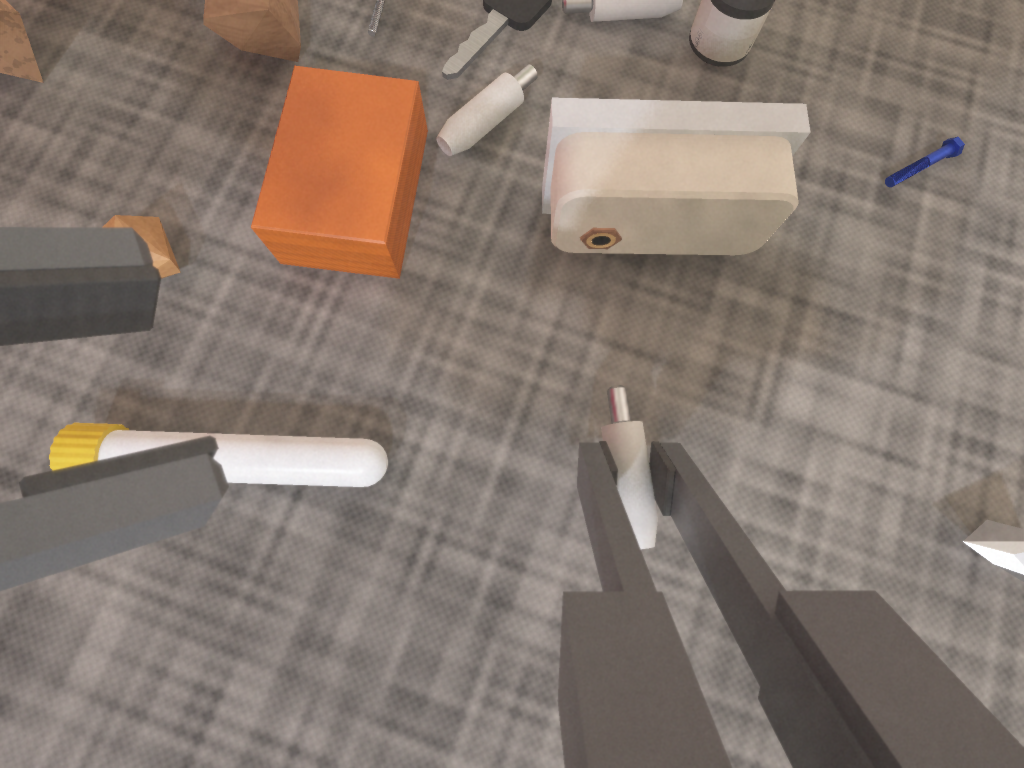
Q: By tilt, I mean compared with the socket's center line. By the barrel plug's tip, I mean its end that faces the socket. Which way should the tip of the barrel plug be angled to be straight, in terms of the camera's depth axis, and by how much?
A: Away from the camera, 3.4°
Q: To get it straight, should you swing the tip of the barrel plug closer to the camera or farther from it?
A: farther
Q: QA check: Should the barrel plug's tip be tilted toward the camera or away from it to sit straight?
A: The tip should be tilted 3.4° away from the camera.
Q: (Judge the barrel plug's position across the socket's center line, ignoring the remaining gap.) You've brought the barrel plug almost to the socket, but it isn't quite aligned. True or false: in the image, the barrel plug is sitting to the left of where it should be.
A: False
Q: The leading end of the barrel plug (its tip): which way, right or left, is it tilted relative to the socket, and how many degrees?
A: Left, 6.0°
